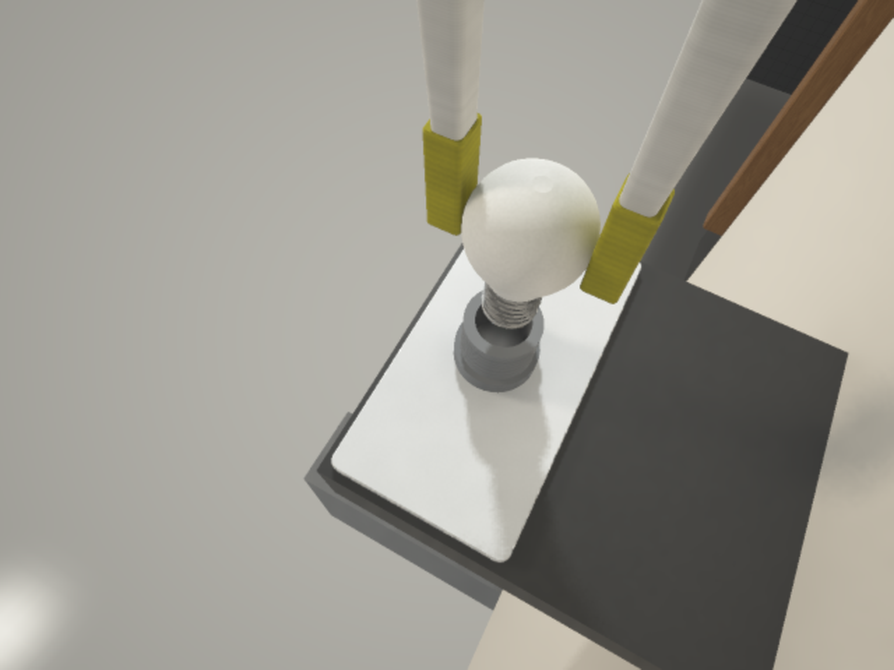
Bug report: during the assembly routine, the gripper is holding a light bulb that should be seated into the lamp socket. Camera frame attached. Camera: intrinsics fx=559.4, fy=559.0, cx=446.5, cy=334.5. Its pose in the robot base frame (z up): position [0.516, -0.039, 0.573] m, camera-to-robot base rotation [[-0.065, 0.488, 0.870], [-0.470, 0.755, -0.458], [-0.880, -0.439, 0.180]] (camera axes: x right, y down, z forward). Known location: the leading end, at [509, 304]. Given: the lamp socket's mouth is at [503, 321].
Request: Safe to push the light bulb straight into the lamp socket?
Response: Yes. It's lined up and straight, so slide it straight in.
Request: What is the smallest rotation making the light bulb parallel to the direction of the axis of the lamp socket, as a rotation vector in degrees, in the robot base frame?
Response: [0, 0, 0]
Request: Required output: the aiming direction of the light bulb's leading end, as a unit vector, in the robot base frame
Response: [1.00, -0.07, 0.00]
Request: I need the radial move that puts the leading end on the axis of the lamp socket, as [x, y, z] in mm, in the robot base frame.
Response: [0.0, 0.1, 0.3]
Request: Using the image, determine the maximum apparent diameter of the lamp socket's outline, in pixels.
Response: 58 px
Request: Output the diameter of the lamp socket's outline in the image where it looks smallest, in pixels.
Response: 51 px
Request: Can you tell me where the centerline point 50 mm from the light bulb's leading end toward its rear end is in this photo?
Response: [540, 192]
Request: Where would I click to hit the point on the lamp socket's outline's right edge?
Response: [532, 328]
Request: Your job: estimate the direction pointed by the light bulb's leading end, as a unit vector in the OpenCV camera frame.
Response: [-0.03, 0.43, 0.90]
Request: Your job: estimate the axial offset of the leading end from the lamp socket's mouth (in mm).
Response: 10.8 mm
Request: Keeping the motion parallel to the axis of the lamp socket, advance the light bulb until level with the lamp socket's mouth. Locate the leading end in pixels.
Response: [504, 321]
